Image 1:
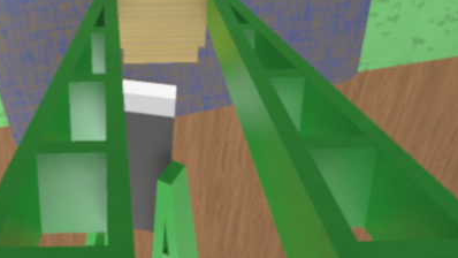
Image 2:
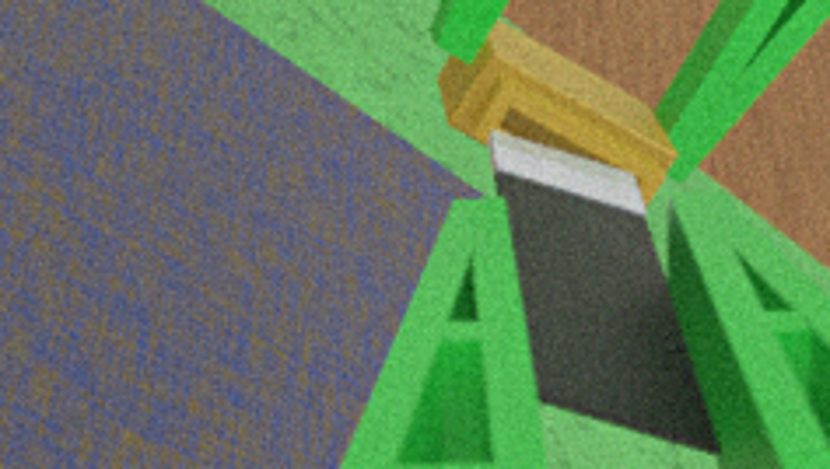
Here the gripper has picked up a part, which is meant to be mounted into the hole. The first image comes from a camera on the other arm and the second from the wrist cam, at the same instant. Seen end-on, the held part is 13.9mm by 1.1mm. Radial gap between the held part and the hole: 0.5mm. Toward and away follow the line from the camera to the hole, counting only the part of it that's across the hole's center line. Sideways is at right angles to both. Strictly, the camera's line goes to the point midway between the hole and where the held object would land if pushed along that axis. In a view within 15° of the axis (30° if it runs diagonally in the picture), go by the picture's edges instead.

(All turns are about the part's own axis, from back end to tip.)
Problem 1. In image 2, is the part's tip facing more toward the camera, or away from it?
away

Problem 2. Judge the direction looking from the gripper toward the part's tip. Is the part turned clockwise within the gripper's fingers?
yes

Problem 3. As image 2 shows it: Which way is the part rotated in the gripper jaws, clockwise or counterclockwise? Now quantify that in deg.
20.3 degrees clockwise
